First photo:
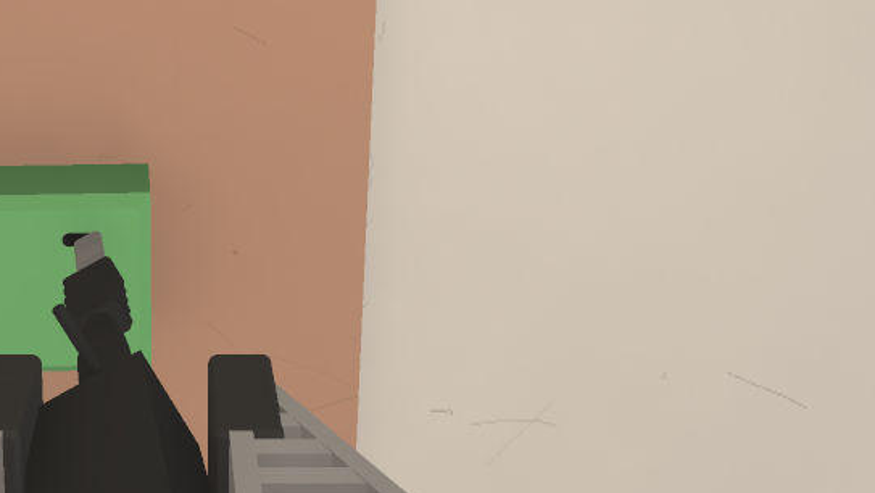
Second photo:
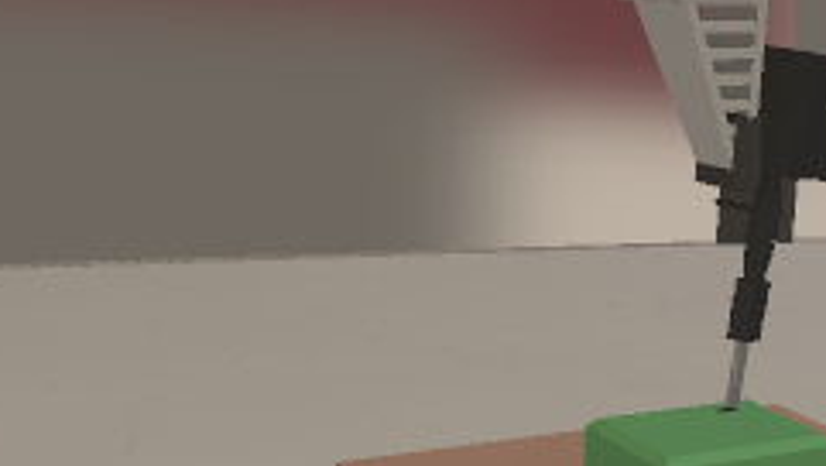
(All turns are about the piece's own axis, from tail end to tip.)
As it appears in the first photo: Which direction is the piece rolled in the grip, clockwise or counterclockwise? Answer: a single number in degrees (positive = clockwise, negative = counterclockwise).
-28

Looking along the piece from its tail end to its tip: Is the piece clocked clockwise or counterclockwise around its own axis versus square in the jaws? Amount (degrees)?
Counterclockwise, 28°

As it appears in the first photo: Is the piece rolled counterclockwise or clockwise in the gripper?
Counterclockwise

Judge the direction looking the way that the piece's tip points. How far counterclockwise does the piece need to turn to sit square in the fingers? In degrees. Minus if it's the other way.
-28
